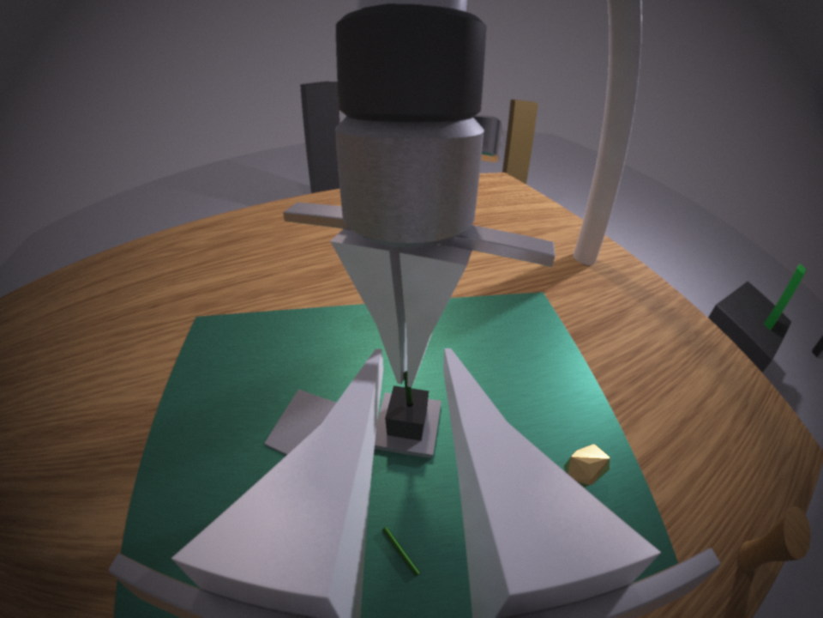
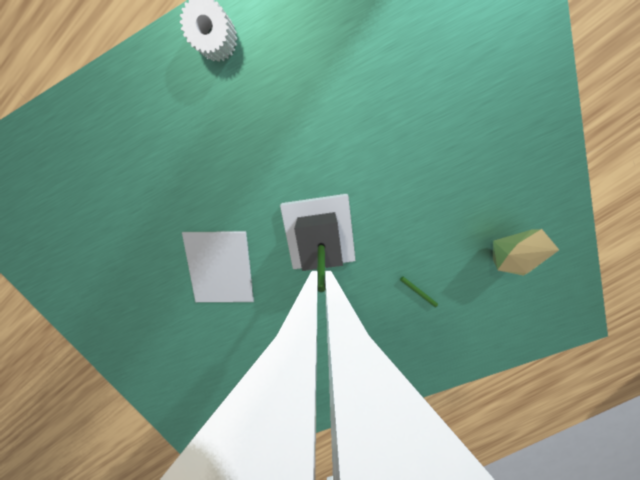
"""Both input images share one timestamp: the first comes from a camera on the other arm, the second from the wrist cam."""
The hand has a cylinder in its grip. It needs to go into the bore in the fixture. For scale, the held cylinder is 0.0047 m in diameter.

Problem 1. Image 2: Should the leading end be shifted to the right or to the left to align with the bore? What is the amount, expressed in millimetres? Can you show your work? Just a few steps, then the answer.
Leading end at (321, 248), bore at (321, 246)
Gap along the axis ≈ 2.9 mm
Pushed straight in, it lands at (321, 246)
Its miss has a component of 0.3 px to the left
Scale that way ≈ 1.49 px/mm
Offset = 0.3 / 1.49 = 0.2 mm
So: 0.2 mm right
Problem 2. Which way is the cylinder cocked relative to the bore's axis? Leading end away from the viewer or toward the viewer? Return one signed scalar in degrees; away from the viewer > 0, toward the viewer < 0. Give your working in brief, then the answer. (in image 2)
If it were straight, the cylinder would be seen about 22° from end-on
It's seen about 30° from end-on
Its back end leans 30 - 22 = 8° away from the viewer, so its leading end points toward the viewer
So: -8
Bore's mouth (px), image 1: (409, 404)
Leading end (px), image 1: (409, 401)
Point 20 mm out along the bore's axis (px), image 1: (409, 389)
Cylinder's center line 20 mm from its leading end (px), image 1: (408, 389)
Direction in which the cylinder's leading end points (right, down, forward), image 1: [0.03, 0.67, 0.75]
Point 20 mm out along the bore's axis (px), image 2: (321, 259)
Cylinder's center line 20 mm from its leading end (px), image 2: (321, 265)
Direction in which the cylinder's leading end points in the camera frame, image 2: [0.00, -0.47, 0.88]
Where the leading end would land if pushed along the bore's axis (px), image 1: (409, 403)
